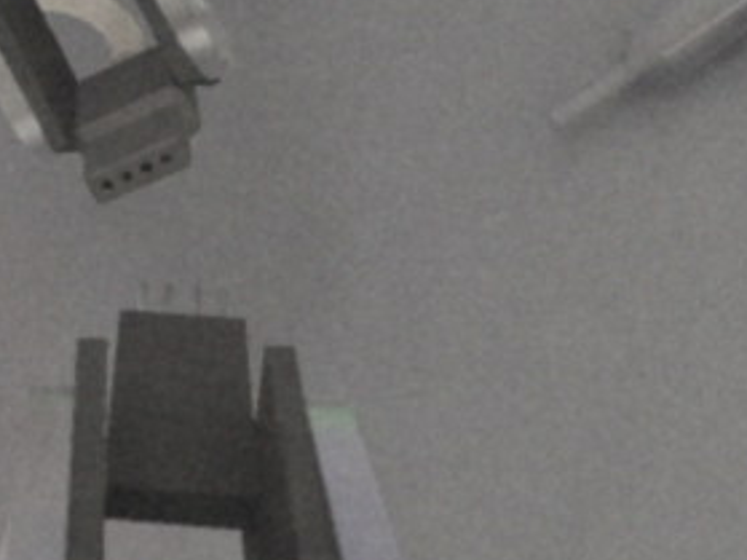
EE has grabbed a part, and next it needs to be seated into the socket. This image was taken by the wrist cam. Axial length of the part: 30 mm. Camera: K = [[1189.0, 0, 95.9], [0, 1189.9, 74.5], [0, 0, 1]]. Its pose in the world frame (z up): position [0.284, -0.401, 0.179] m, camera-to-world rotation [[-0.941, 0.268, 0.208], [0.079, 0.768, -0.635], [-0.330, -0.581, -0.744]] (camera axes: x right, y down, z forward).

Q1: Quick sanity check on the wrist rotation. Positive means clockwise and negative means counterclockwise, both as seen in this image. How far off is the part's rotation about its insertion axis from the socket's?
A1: 30°
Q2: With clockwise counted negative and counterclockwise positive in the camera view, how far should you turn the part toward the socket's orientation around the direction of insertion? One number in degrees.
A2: +30°
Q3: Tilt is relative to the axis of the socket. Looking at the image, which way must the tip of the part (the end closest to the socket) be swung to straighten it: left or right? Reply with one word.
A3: left
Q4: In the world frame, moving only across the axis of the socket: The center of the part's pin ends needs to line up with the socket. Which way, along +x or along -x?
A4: +x
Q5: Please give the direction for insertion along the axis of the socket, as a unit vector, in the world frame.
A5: [0.05, -0.91, -0.41]
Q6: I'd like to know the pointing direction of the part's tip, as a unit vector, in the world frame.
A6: [0.03, -0.86, -0.52]
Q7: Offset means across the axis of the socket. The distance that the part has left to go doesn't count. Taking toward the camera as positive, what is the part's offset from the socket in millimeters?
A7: 1.9 mm
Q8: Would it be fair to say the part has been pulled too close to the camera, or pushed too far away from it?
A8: pulled
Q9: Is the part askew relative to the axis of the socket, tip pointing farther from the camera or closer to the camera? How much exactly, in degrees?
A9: farther, 6°
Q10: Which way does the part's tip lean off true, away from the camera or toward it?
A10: Away
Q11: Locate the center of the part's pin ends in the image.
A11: (181, 287)
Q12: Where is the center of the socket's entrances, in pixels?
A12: (137, 173)
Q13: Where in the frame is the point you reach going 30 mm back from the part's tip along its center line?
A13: (178, 504)
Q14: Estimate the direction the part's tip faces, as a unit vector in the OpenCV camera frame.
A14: [0.07, -0.35, 0.93]
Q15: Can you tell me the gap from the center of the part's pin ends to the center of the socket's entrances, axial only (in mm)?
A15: 24.3 mm
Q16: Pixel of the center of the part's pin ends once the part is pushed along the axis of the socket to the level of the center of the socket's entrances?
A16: (172, 157)
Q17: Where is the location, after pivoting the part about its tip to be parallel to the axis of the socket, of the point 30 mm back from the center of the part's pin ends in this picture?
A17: (199, 539)
